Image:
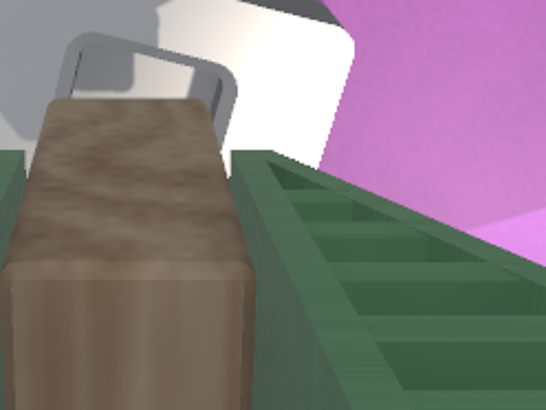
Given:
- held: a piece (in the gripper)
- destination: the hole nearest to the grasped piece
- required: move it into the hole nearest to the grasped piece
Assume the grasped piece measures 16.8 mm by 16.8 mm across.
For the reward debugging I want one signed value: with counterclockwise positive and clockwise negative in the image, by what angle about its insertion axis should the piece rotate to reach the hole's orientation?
-14°
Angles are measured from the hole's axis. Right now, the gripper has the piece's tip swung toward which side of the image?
Left
